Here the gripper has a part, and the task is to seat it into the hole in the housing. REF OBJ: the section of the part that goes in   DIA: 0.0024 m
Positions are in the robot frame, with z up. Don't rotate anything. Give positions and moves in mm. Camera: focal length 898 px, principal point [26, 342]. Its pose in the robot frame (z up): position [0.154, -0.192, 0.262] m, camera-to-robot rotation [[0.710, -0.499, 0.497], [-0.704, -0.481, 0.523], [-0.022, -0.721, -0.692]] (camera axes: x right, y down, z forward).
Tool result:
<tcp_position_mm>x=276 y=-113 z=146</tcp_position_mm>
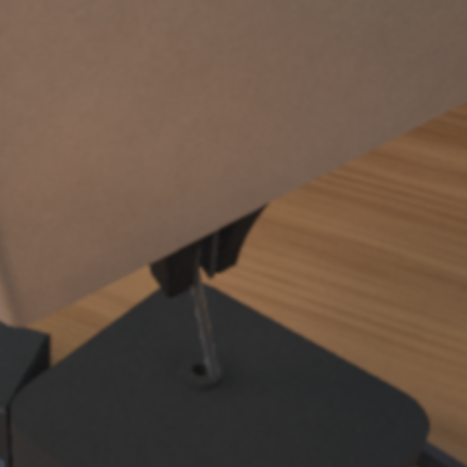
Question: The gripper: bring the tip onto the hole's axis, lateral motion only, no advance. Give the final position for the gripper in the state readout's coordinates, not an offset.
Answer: x=277 y=-108 z=146
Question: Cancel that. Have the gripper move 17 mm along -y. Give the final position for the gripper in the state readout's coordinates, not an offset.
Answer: x=276 y=-130 z=146
